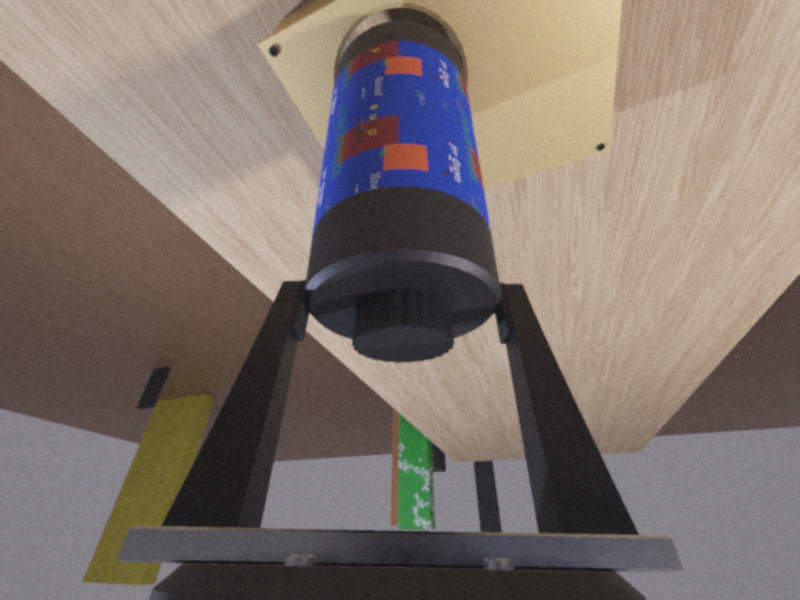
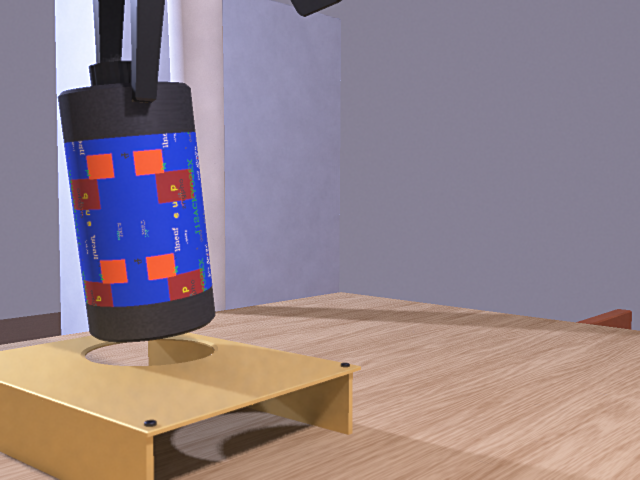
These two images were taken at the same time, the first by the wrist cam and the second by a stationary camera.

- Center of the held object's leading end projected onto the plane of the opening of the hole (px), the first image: [400, 82]
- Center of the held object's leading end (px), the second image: [154, 325]
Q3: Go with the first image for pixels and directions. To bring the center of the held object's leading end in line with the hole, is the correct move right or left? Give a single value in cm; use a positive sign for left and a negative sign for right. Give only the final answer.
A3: -0.03
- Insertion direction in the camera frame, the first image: [0.01, -0.82, 0.58]
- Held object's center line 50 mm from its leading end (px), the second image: [142, 232]
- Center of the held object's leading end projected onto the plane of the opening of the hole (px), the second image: [154, 349]
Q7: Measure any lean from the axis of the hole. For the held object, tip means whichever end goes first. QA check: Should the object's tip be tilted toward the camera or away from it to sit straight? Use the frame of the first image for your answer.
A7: The tip should be tilted 6.6° away from the camera.
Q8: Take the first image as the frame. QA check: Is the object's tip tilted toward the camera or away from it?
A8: The tip is tilted 6.6° toward the camera.
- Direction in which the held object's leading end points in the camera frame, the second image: [0.09, 0.99, 0.14]
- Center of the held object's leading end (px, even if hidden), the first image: [400, 94]
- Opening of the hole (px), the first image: [400, 86]
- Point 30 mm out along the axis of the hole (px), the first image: [400, 115]
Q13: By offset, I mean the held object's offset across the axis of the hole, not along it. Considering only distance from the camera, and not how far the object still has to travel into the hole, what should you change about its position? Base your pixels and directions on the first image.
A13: Move it farther from the camera
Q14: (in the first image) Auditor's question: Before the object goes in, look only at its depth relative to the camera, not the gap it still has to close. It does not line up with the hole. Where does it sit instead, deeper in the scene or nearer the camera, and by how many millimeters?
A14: Nearer the camera, 1.9 mm
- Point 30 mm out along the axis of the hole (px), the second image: [150, 293]
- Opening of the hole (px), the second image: [150, 350]
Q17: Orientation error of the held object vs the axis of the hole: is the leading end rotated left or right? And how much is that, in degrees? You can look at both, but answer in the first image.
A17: Left, 1.2 degrees
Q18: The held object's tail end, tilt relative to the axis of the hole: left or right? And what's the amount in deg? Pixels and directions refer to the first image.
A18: Right, 1.2 degrees
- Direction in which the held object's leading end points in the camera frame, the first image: [-0.01, -0.88, 0.48]
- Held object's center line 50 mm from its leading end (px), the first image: [400, 162]
